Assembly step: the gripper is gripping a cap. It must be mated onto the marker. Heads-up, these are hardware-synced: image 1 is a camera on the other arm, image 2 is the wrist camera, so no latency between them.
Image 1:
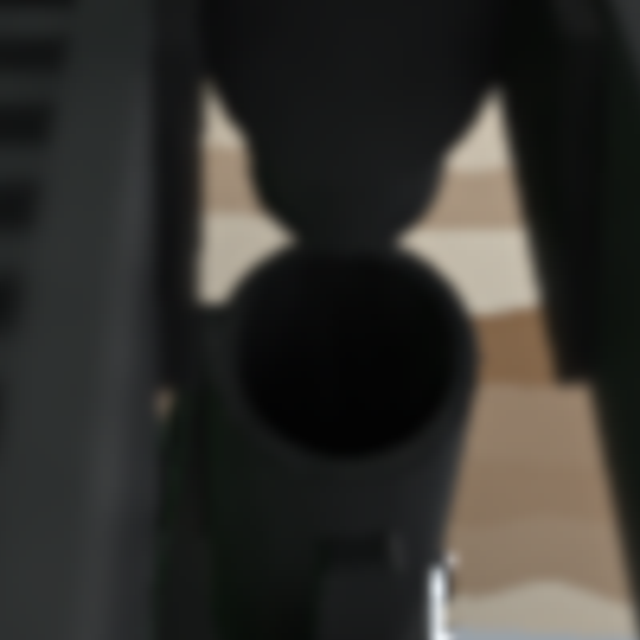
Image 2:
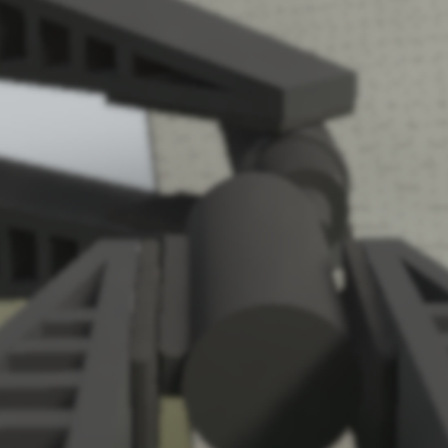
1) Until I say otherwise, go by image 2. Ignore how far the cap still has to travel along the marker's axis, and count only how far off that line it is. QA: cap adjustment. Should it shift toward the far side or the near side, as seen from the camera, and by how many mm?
Far side, 2.3 mm
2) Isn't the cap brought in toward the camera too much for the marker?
Yes
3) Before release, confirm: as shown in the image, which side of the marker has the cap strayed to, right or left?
Left
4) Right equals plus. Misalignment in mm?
-6.8 mm
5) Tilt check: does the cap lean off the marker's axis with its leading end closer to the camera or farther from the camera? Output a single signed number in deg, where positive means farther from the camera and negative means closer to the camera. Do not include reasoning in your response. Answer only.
0
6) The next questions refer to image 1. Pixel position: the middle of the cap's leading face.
(346, 353)
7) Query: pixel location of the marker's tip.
(342, 224)
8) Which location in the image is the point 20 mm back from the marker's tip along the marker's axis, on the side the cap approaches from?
(336, 343)
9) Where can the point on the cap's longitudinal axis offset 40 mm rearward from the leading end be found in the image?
(323, 571)
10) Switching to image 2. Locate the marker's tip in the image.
(313, 232)
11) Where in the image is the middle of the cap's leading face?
(253, 238)
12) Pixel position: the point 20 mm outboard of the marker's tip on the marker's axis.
(333, 282)
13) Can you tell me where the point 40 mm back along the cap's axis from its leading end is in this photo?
(269, 364)
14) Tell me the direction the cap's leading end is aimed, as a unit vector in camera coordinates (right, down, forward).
[-0.03, -0.35, 0.94]
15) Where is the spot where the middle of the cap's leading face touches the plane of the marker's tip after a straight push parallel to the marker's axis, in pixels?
(251, 233)
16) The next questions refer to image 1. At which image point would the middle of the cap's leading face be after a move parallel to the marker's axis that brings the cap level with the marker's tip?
(346, 339)
